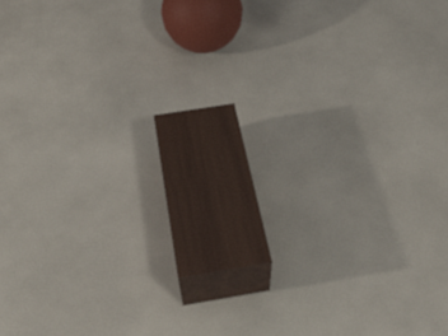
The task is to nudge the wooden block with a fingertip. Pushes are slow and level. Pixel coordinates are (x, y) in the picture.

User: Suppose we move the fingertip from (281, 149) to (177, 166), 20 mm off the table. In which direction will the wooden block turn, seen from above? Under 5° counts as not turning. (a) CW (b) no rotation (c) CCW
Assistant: c
